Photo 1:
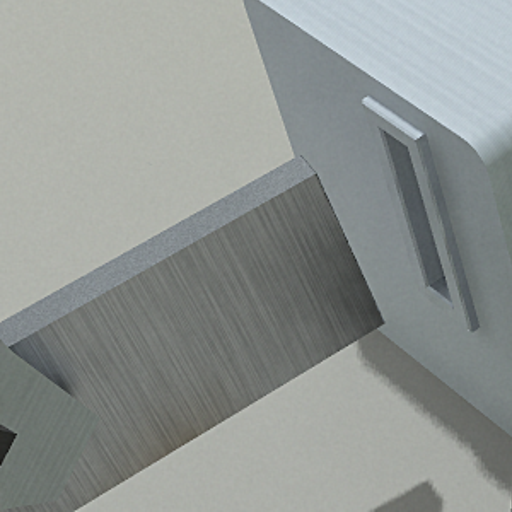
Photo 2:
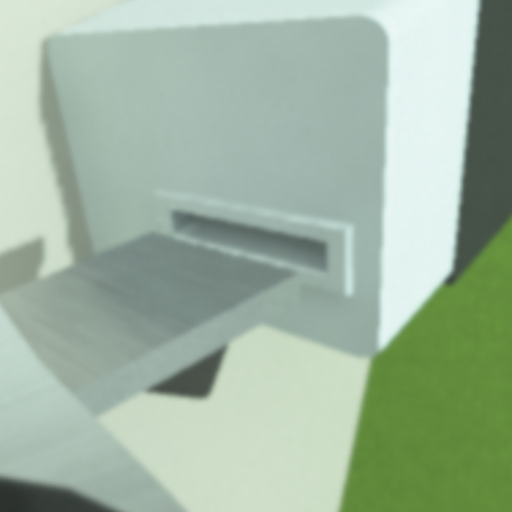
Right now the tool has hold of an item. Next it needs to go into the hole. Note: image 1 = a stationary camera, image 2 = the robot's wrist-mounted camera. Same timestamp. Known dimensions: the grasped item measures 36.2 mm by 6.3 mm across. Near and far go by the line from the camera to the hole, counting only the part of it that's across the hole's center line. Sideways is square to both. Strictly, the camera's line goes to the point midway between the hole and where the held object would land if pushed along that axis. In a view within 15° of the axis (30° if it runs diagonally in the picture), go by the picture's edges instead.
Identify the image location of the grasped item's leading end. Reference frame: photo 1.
[344, 240]
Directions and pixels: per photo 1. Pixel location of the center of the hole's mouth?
[417, 220]
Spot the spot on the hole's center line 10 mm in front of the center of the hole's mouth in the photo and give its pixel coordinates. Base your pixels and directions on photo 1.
[369, 252]
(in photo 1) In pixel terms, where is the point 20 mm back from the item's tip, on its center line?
[236, 304]
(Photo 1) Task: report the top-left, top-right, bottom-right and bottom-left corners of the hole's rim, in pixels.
[380, 129], [406, 147], [452, 306], [427, 287]
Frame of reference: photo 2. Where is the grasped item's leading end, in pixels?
[218, 263]
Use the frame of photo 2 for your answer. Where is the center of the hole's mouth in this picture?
[240, 239]
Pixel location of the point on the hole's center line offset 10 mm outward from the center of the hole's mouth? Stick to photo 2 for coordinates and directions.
[213, 261]
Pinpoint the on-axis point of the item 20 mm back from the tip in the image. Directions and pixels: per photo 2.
[147, 297]
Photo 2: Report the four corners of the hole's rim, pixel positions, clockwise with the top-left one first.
[169, 209], [325, 243], [326, 274], [173, 235]
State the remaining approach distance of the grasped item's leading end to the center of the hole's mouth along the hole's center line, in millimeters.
12.7 mm
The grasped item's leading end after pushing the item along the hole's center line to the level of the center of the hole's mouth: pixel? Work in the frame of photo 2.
[253, 233]
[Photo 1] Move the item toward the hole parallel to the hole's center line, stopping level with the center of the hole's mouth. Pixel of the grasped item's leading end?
[405, 200]
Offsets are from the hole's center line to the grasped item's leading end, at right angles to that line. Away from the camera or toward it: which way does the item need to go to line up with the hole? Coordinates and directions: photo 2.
away
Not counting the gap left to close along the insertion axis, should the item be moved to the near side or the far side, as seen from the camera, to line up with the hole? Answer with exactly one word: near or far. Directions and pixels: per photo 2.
far
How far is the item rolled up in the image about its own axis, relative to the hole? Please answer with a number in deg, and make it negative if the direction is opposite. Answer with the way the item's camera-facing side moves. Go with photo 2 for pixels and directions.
2
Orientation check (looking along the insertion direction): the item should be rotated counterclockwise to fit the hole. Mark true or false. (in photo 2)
False
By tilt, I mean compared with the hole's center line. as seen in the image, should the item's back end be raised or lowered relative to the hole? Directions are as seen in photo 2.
it should be lowered.
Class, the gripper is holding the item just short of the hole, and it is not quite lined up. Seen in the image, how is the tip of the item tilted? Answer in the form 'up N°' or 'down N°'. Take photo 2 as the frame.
down 10°
